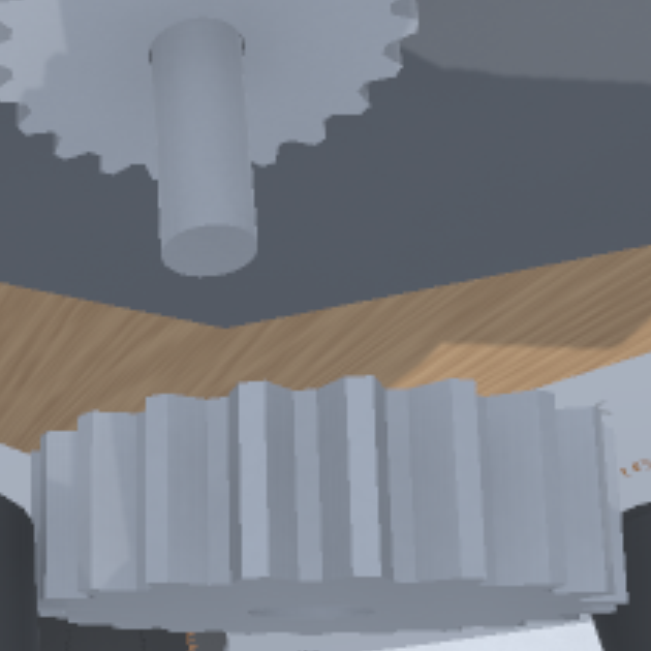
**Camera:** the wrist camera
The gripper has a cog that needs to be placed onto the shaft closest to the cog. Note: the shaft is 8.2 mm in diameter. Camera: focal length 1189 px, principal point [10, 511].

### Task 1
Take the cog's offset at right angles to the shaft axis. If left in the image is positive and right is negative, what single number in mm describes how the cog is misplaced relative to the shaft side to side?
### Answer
-6.2 mm

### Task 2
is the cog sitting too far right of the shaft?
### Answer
yes

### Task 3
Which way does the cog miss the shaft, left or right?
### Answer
right

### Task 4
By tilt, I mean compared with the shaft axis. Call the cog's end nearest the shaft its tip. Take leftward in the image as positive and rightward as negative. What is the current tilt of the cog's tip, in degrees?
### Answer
-3°

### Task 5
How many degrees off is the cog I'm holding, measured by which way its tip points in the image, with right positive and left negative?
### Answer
3°

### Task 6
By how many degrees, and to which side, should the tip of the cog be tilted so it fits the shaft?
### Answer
3° to the left

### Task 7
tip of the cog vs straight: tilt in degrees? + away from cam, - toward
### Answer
-9°

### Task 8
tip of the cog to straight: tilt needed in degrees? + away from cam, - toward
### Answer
+9°

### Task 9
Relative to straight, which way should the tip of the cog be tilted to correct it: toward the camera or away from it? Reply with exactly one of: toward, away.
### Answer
away

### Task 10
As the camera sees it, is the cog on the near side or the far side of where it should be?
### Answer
the near side
